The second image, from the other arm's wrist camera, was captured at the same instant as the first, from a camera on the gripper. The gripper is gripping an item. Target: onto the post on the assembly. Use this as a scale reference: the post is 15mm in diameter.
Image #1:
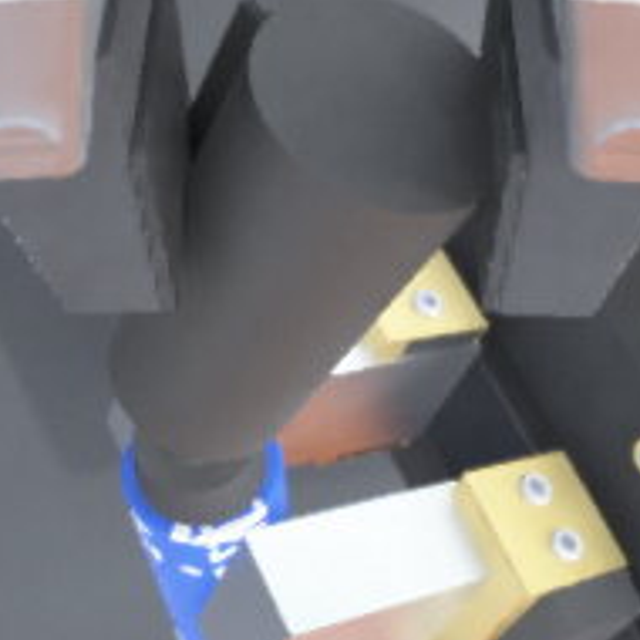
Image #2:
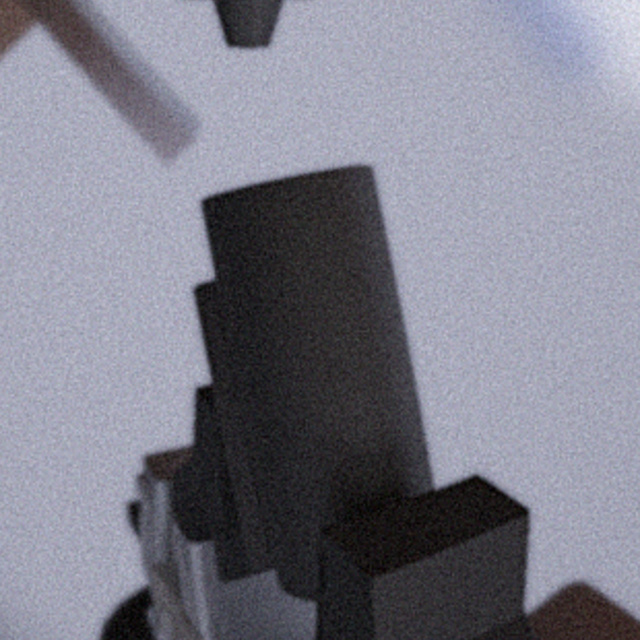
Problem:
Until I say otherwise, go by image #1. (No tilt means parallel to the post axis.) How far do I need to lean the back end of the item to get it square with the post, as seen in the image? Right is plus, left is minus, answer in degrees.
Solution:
-20.0°
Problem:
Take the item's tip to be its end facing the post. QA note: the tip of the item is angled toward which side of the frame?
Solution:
Left
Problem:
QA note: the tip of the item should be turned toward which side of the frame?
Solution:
Right
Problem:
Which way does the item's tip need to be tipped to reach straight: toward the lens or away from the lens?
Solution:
Toward the lens, by 7.7°.
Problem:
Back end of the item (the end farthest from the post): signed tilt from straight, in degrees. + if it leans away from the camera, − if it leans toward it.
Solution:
-7.7°
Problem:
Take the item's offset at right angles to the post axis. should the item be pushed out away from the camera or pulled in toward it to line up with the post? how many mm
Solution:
pushed out away from the camera, 3.5 mm
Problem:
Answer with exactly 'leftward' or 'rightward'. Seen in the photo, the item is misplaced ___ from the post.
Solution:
rightward
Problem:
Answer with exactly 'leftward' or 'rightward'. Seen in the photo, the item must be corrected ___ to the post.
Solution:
leftward
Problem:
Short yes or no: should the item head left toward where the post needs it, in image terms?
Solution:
Yes
